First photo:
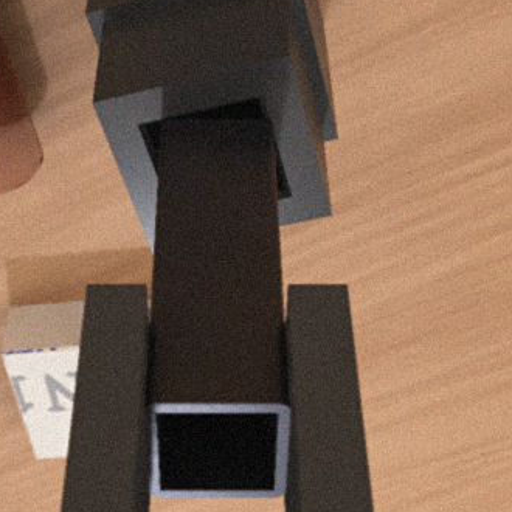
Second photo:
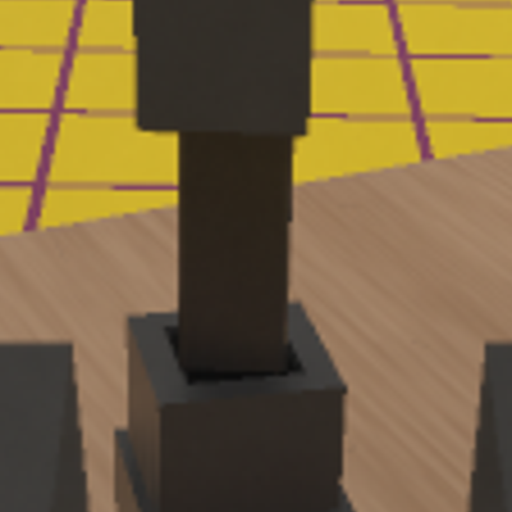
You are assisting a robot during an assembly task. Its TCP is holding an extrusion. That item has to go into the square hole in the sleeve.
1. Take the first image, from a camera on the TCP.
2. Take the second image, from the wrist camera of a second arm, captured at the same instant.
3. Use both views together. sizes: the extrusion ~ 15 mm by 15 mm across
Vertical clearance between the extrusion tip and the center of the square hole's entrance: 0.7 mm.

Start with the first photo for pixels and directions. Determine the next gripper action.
Turn the extrusion 15.4° counterclockwise, as seen from its back end. Then guide it straight in.
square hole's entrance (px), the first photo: (216, 161)
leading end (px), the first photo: (217, 165)
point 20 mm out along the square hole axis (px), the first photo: (216, 255)
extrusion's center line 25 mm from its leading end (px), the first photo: (217, 286)
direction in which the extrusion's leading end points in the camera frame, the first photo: [0.00, -0.69, 0.72]
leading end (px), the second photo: (234, 345)
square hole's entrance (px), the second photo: (233, 349)
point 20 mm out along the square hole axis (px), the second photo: (235, 224)
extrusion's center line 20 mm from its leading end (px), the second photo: (236, 219)
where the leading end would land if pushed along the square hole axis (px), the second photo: (234, 349)
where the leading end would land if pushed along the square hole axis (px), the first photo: (217, 162)

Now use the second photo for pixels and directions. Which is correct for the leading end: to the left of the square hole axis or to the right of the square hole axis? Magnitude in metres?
right, 0.0002 m

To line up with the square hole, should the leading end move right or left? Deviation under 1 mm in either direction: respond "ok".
ok
